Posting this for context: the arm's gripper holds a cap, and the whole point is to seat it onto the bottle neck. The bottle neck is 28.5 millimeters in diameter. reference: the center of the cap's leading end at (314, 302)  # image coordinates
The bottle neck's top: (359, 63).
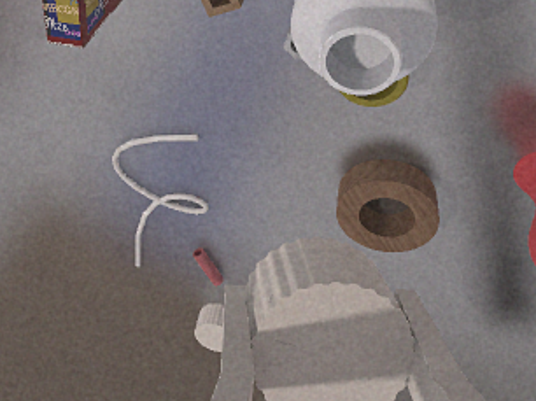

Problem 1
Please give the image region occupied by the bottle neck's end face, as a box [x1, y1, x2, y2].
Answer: [320, 29, 399, 94]

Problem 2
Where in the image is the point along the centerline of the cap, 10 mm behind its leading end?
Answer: (323, 330)

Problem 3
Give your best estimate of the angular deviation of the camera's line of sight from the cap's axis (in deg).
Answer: 35

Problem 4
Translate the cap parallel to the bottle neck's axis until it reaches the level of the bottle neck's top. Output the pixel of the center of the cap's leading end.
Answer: (337, 84)

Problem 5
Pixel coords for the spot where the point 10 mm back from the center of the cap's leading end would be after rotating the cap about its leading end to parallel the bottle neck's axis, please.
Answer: (309, 340)

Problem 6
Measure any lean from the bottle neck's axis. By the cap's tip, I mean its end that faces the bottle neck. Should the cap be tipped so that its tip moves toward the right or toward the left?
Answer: Its tip should move toward the right.

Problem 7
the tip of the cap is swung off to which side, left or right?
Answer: left

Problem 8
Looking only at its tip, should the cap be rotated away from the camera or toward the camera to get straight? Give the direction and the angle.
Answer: Toward the camera, 20°

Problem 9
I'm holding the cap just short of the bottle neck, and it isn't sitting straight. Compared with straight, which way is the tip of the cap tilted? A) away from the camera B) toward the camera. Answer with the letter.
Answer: A

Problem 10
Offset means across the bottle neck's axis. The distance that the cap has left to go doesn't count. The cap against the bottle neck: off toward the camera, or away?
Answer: away

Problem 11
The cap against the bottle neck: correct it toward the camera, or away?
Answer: toward the camera
